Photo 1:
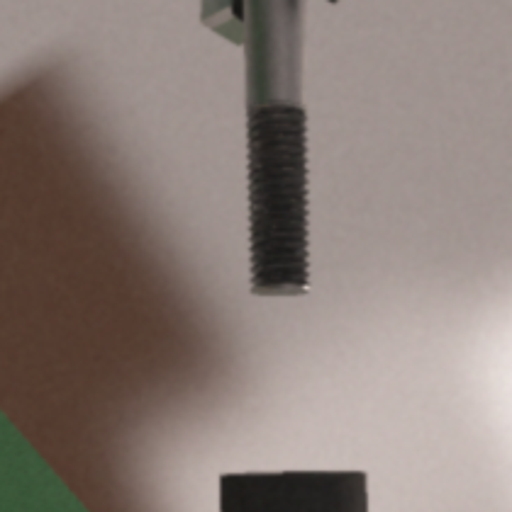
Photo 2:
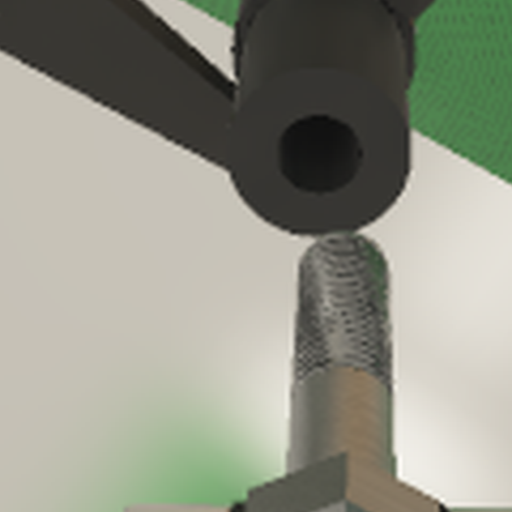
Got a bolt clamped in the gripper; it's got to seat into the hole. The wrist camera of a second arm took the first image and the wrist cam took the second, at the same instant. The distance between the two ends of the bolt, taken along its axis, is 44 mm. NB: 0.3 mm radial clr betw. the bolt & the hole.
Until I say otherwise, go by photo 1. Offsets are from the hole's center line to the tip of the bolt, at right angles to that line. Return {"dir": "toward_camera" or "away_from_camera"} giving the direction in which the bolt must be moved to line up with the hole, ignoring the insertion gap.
{"dir": "toward_camera"}
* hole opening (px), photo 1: (293, 473)
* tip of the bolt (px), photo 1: (280, 292)
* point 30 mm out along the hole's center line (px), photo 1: (288, 232)
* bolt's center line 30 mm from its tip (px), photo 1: (275, 48)
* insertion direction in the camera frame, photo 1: [0.02, 1.00, 0.09]
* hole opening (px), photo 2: (319, 154)
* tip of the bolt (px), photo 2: (344, 268)
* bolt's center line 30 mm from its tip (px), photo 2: (341, 470)
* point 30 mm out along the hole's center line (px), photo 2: (311, 303)
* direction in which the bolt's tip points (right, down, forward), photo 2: [0.02, -0.37, 0.93]
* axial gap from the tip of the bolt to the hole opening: 22.9 mm
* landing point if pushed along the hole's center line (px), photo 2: (345, 160)
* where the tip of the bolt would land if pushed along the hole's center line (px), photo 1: (283, 472)
